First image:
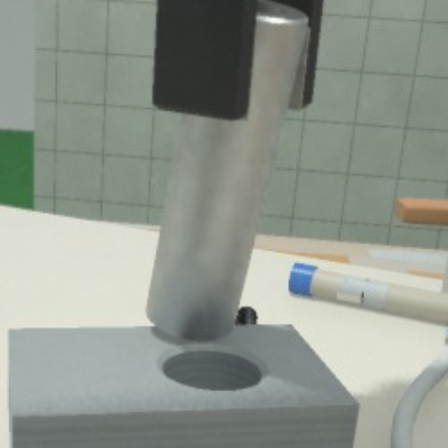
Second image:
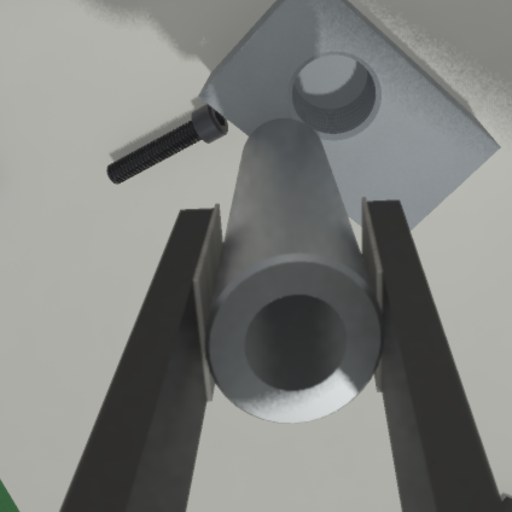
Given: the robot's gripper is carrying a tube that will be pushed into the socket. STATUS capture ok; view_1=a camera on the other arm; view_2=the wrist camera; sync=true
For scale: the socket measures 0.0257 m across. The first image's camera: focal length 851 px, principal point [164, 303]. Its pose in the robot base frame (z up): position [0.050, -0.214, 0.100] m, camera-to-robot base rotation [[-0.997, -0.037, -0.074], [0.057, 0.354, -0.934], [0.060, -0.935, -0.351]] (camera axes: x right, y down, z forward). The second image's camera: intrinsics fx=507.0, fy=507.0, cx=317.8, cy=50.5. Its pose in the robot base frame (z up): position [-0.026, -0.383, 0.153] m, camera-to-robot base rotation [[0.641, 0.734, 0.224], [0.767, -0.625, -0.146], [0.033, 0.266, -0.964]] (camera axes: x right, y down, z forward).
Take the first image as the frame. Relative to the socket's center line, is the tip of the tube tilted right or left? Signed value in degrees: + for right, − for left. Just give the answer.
-6.8
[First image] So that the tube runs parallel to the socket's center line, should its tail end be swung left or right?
left
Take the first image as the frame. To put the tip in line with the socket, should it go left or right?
right
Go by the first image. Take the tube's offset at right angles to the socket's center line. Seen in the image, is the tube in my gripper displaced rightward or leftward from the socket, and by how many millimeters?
Leftward, 7.1 mm
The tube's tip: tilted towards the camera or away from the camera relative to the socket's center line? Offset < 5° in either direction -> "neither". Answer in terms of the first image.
away
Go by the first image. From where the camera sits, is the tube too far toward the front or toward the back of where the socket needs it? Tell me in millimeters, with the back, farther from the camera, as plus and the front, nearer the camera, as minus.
+22.9 mm
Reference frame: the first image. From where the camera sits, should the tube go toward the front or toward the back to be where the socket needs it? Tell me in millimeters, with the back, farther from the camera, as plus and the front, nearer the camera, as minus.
-22.9 mm
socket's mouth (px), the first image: [212, 365]
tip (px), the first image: [190, 316]
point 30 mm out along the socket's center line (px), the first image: [222, 253]
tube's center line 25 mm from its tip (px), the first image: [207, 236]
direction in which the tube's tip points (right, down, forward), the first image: [-0.17, 0.86, 0.48]
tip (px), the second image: [283, 158]
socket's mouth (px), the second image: [334, 97]
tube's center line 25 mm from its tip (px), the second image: [285, 188]
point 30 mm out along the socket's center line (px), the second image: [342, 140]
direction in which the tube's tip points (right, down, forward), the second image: [-0.09, -0.09, 0.99]
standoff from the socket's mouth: 4.0 mm
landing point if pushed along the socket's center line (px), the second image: [284, 152]
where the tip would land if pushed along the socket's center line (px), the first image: [189, 329]
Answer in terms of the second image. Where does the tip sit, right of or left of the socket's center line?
left
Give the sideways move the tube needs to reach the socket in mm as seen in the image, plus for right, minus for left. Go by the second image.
+16.1 mm
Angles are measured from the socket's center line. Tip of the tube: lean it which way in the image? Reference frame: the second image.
Right
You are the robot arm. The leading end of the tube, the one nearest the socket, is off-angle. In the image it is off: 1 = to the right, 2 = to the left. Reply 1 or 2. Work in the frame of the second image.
2
